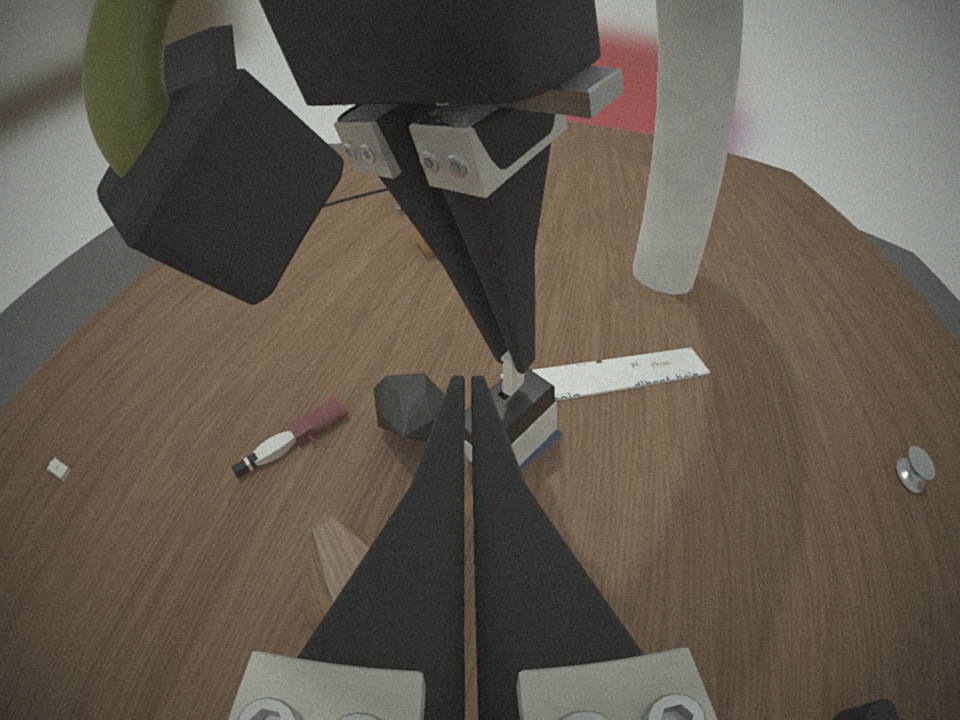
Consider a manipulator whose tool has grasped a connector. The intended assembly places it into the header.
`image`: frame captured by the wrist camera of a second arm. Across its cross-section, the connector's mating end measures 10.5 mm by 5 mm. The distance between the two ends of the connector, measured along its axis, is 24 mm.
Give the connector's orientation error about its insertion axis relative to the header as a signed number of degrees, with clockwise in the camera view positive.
-8°
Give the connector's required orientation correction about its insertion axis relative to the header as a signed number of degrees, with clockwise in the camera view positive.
8°
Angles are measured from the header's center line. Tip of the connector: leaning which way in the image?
Left
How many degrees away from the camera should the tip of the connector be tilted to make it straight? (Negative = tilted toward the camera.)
4°
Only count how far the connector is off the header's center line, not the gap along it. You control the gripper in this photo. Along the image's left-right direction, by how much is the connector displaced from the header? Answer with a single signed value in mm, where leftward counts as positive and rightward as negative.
-2.4 mm
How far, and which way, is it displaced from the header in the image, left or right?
2.4 mm right
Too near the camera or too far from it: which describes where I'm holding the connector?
Too near the camera.
